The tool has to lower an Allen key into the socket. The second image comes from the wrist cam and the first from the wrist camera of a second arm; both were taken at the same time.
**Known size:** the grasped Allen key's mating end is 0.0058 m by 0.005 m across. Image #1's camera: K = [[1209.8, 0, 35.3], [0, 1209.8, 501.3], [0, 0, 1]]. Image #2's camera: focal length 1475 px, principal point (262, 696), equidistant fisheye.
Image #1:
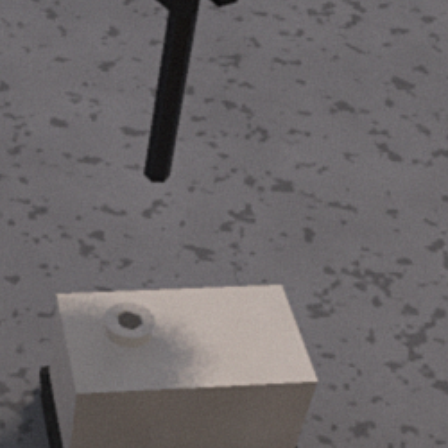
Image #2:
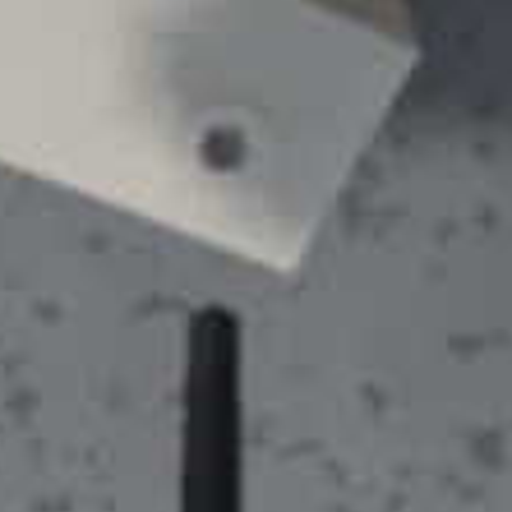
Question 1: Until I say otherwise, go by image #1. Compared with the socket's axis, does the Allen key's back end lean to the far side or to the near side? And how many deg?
0 degrees
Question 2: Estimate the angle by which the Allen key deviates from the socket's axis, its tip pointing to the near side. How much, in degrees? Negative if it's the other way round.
0
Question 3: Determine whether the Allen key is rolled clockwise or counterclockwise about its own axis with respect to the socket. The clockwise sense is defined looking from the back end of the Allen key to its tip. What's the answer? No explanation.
counterclockwise
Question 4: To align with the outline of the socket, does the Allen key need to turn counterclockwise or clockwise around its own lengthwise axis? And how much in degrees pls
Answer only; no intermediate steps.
24 degrees clockwise
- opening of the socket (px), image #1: (129, 319)
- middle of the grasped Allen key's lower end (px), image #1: (156, 176)
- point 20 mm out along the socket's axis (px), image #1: (140, 255)
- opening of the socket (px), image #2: (224, 150)
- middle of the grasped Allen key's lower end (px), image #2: (214, 326)
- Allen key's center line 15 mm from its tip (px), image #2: (212, 414)
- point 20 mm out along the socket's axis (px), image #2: (223, 225)
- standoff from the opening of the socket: 42.0 mm
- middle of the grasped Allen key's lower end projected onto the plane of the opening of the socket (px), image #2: (218, 147)
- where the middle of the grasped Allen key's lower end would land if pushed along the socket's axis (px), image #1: (133, 319)
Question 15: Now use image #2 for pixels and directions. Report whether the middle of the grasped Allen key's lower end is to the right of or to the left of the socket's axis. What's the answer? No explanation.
left
